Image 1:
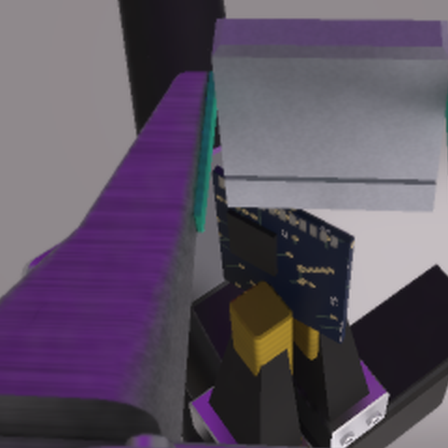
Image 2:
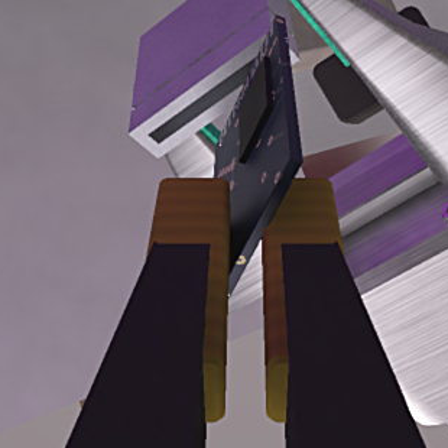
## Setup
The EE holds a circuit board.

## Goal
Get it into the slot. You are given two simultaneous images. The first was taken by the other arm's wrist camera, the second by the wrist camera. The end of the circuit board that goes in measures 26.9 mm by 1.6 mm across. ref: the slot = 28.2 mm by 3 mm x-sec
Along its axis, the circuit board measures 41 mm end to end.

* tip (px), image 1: [281, 202]
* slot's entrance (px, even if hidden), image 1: [329, 190]
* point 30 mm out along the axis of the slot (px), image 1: [329, 290]
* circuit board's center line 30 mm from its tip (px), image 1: [282, 282]
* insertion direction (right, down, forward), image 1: [-0.05, -0.69, -0.72]
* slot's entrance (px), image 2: [211, 97]
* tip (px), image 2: [248, 84]
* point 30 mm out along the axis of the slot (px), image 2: [215, 219]
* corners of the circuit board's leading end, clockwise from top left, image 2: [276, 14], [285, 17], [223, 148], [215, 145]
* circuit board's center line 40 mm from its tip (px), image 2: [249, 241]
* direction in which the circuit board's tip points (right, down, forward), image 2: [0.00, -0.51, 0.86]
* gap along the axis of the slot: 3 mm
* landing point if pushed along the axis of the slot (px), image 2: [247, 73]
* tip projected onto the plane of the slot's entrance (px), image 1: [281, 190]
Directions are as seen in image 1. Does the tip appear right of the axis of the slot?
no
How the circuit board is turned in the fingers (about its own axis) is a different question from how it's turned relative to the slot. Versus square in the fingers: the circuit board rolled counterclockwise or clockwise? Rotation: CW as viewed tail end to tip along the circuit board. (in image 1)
clockwise
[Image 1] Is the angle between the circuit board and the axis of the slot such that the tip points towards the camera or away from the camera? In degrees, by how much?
towards, 7 degrees
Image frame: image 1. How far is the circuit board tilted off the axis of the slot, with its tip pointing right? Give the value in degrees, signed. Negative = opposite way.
1
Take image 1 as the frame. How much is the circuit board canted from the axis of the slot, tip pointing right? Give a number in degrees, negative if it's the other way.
1
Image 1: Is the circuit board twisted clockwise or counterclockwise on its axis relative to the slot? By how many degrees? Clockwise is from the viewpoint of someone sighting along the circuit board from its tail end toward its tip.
counterclockwise, 28 degrees
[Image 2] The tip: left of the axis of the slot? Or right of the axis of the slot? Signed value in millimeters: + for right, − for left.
7
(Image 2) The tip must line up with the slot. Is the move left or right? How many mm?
left, 7 mm
